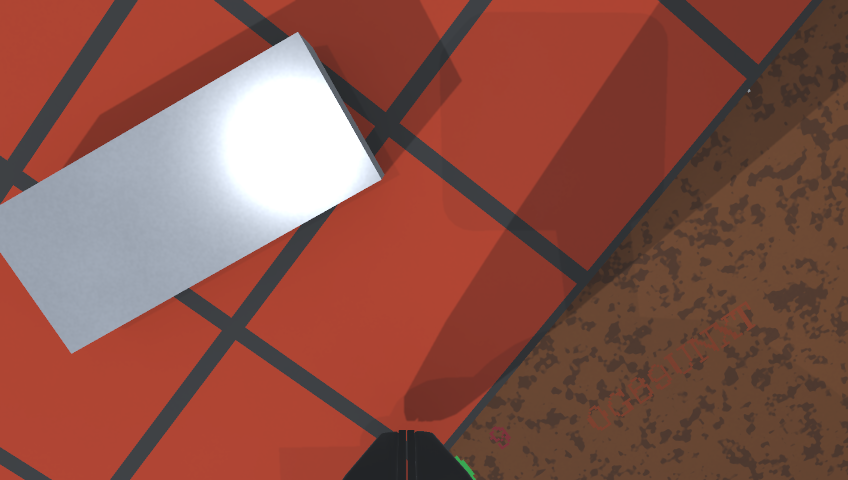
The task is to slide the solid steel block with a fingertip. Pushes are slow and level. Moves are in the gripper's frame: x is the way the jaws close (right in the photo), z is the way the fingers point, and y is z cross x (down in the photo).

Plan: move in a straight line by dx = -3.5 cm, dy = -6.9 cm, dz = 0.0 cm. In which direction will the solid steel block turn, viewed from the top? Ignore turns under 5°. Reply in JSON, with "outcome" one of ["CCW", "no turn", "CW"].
{"outcome": "CCW"}
